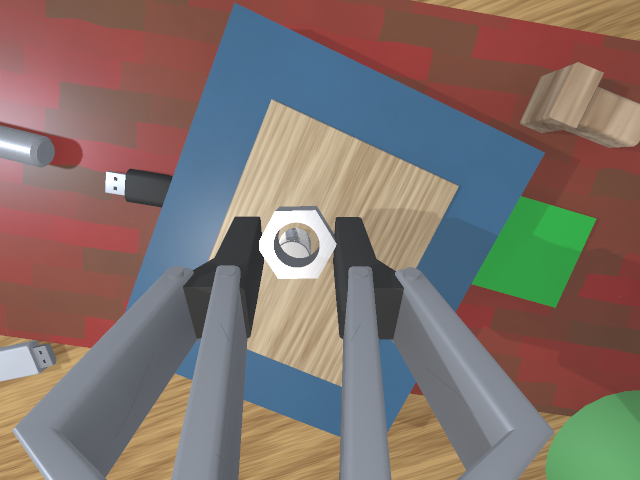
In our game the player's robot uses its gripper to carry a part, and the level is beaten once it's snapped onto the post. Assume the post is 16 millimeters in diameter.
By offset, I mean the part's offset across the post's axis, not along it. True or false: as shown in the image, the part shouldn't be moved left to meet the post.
False
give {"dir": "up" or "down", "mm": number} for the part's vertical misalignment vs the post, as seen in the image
{"dir": "up", "mm": 10}
